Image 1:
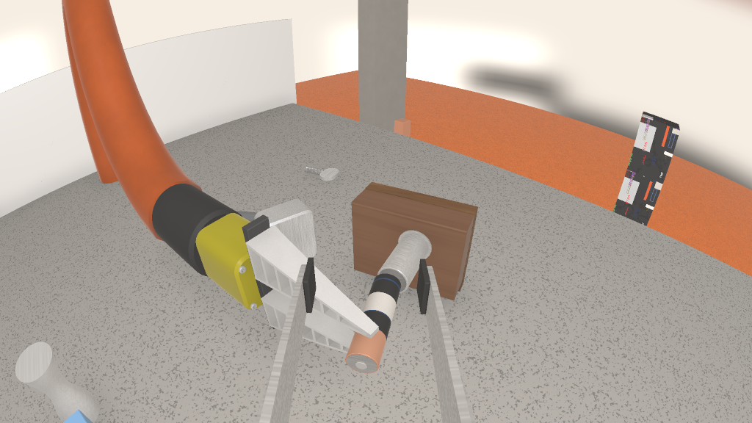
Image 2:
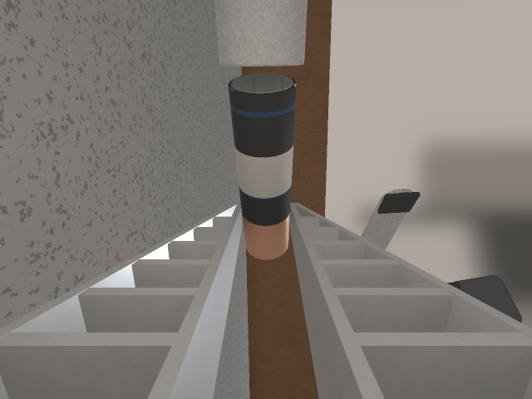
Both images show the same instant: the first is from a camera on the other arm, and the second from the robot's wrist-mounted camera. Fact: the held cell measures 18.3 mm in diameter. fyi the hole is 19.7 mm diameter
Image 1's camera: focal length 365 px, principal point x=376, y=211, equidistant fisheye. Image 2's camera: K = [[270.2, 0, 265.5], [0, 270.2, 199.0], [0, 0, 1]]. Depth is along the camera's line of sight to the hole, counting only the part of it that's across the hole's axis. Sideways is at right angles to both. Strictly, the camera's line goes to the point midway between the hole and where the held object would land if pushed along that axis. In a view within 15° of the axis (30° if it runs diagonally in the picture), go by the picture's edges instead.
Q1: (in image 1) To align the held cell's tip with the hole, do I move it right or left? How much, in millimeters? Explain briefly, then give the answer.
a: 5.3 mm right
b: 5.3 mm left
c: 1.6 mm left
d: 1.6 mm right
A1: Tip at x=387, y=283, hole at x=392, y=280
Gap along the axis ≈ 4.0 mm
Pushed straight in, it lands at x=389, y=279
Its miss has a component of 2.5 px left
Scale that way ≈ 1.52 px/mm
Offset = 2.5 / 1.52 = 1.6 mm
So: d
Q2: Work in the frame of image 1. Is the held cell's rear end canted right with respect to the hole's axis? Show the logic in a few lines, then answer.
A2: Tip at x=387, y=283
50 mm back along its center line: x=368, y=342
If it were straight, that would be at x=351, y=338
The difference has a component of 17.0 px right
At about 1.79 px/mm, that's 17.0 / 1.79 = 9.5 mm
Its rear end leans asin(9.5 / 50) = 11° that way, so its tip points left
So: Yes
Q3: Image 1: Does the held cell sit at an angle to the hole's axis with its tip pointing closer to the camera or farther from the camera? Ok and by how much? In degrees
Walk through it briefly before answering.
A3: Tip at x=387, y=283
50 mm back along its center line: x=368, y=342
If it were straight, that would be at x=351, y=338
The difference has a component of 4.1 px closer to the camera
At about 0.94 px/mm, that's 4.1 / 0.94 = 4.4 mm
Its rear end leans asin(4.4 / 50) = 5° that way, so its tip points farther from the camera
So: Farther, 5 degrees
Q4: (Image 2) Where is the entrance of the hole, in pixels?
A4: x=262, y=64
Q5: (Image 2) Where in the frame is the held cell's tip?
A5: x=262, y=81
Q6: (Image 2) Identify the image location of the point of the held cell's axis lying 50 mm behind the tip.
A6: x=266, y=217
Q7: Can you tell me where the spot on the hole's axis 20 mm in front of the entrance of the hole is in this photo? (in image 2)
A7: x=263, y=139
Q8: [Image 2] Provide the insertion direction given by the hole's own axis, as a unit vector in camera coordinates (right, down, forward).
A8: [-0.01, -0.88, -0.47]
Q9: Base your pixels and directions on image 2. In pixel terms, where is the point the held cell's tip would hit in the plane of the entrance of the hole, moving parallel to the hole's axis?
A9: x=262, y=65
